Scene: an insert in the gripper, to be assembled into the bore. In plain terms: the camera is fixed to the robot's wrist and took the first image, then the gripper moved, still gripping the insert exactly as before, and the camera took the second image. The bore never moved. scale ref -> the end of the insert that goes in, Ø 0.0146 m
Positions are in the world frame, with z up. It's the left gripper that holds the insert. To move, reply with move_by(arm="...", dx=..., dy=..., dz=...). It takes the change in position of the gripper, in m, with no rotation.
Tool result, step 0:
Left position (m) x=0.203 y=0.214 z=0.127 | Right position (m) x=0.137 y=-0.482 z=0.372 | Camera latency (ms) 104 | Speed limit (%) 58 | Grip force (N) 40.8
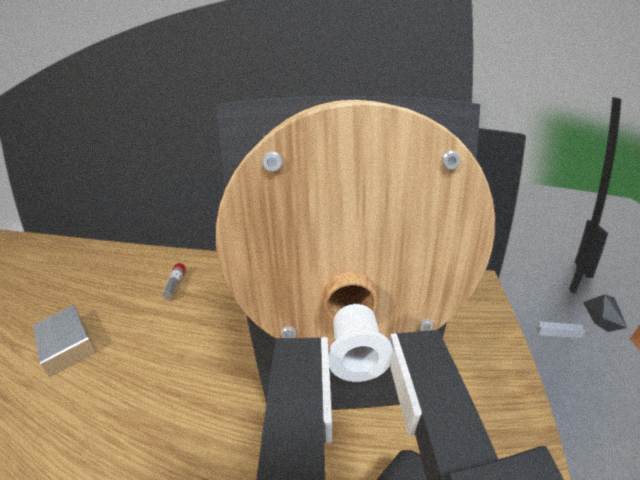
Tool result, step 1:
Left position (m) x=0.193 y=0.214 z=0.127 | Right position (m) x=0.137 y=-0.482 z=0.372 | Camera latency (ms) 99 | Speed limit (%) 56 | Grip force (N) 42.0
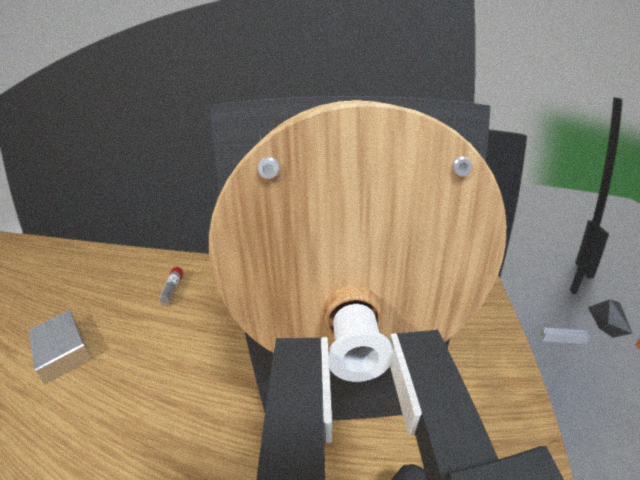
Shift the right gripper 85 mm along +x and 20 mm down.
move_by(arm="right", dx=0.085, dy=0.000, dz=-0.020)
